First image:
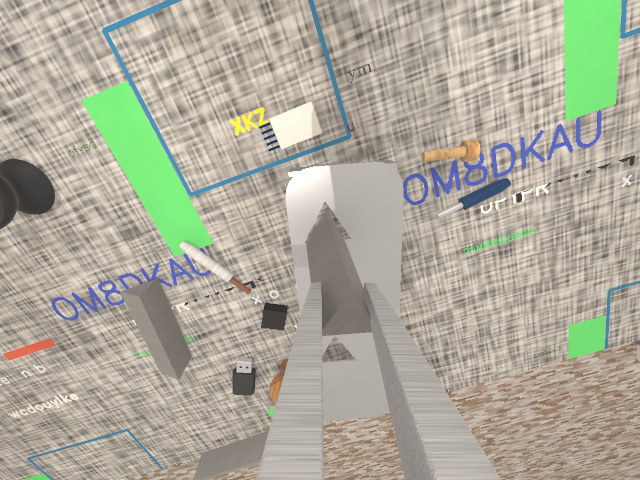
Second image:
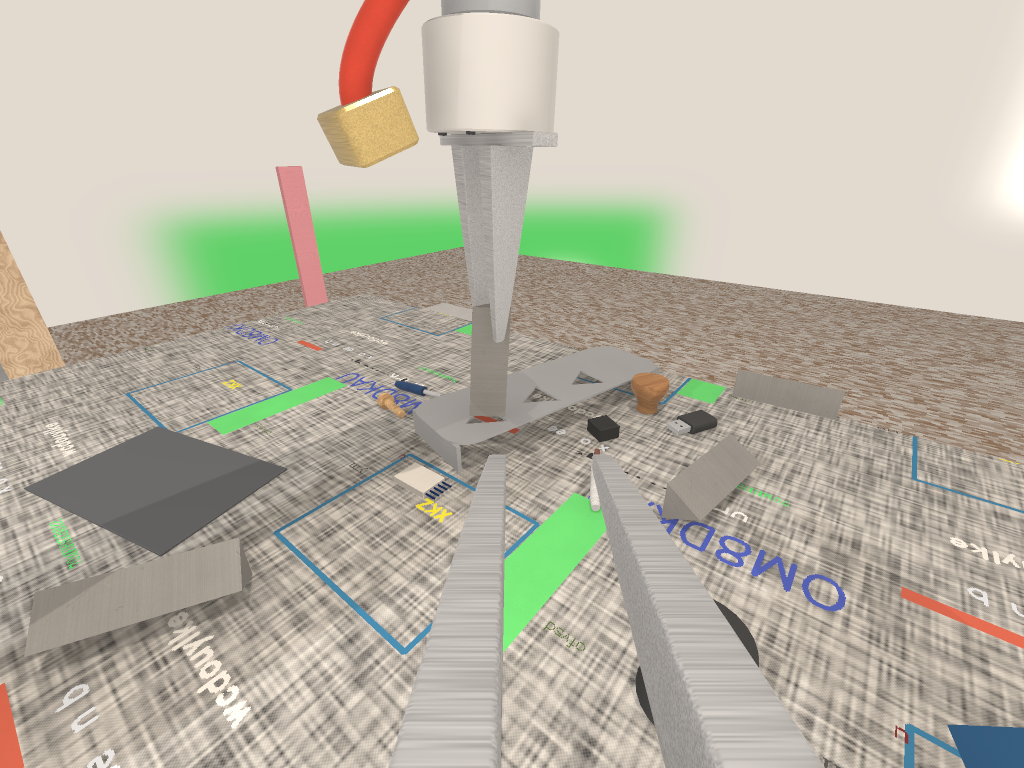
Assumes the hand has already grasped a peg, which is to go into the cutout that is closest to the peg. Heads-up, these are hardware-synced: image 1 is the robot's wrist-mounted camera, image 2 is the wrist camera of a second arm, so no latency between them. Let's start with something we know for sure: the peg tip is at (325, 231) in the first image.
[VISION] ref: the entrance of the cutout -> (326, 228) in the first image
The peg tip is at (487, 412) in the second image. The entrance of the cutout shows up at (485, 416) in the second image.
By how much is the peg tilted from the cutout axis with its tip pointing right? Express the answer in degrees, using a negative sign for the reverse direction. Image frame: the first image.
-3
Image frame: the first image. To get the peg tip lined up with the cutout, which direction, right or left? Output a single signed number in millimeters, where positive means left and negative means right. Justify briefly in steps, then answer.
Tip at (325, 231), cutout at (326, 228)
Gap along the axis ≈ 3.2 mm
Pushed straight in, it lands at (325, 229)
Its miss has a component of 1.7 px left
Scale that way ≈ 1.6 px/mm
Offset = 1.7 / 1.6 = 1.1 mm
Answer: -1.1
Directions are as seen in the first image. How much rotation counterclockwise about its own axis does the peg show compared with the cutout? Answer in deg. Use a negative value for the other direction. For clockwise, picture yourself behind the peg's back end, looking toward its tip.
-5
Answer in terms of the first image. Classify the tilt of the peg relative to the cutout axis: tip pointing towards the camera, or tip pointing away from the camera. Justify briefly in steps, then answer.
If it were straight, the peg would be seen about 20° from end-on
It's seen about 27° from end-on
Its back end leans 27 - 20 = 7° away from the camera, so its tip points towards the camera
Answer: Towards
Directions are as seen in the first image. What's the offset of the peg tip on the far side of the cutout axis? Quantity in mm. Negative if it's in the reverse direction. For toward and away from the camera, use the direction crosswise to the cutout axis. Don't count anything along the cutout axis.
1.1
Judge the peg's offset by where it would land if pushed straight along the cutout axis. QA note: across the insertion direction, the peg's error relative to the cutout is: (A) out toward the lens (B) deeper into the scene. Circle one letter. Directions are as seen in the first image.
B
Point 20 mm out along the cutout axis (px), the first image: (329, 239)
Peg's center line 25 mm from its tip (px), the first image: (331, 252)
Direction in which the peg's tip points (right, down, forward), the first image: [-0.10, -0.47, 0.88]
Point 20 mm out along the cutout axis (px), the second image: (484, 391)
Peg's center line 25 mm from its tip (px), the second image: (488, 378)
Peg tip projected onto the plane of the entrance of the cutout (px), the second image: (487, 416)
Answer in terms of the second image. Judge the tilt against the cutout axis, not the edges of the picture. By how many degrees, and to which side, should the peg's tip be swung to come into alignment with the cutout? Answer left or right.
4 degrees, right
